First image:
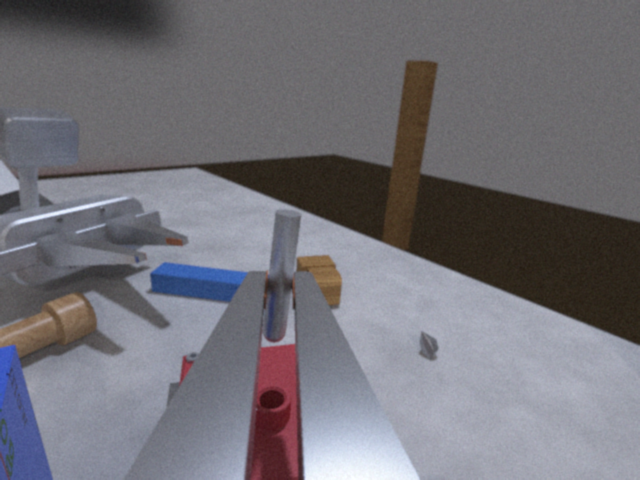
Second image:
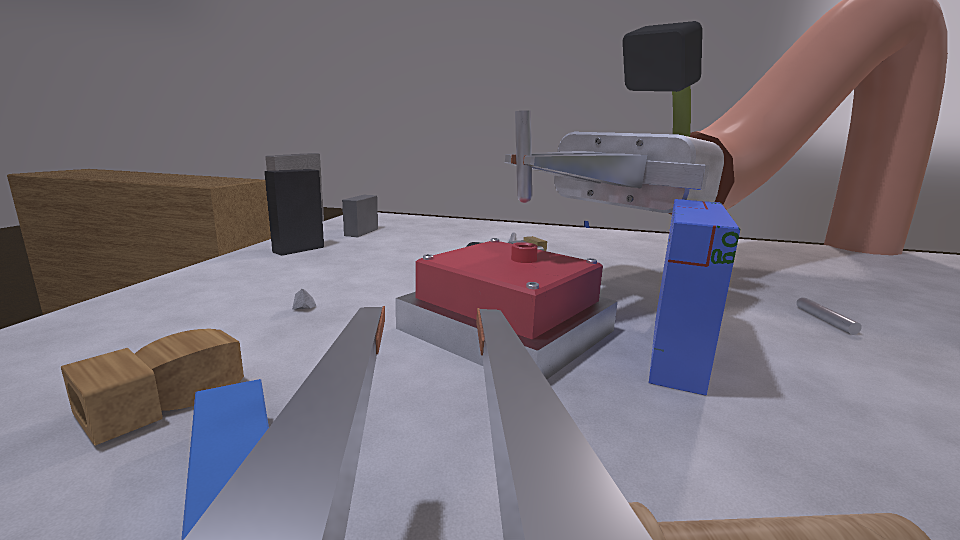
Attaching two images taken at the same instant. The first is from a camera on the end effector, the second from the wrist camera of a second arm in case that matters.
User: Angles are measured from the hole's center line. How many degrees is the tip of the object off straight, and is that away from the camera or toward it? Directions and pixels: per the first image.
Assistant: 2°, toward the camera
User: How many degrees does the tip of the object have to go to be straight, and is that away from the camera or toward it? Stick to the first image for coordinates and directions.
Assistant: 2°, away from the camera
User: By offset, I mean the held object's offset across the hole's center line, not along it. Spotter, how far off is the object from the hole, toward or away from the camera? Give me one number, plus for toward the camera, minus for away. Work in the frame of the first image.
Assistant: -2 mm
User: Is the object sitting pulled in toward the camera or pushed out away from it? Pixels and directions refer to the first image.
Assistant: Pushed out away from the camera, 2 mm.
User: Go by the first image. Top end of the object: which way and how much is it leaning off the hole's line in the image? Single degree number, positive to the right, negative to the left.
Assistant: 5°
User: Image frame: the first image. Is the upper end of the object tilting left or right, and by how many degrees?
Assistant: Right, 5 degrees
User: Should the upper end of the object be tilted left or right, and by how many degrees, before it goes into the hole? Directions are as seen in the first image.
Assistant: Left, 5 degrees
